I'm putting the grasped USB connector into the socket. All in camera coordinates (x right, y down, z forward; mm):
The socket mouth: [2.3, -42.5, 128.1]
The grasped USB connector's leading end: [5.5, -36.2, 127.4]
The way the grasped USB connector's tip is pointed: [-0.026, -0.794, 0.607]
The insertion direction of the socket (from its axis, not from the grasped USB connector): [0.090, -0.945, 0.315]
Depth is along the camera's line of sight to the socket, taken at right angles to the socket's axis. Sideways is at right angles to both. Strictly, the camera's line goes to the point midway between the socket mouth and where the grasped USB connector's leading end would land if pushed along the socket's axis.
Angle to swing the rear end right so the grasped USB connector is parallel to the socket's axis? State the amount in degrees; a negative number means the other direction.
-6
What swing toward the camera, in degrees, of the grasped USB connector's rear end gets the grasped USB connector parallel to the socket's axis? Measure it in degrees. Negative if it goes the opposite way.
-19
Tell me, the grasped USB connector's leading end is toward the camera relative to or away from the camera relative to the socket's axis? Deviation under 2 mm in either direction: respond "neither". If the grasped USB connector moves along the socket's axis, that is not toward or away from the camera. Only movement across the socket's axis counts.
neither
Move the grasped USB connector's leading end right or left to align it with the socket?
Left
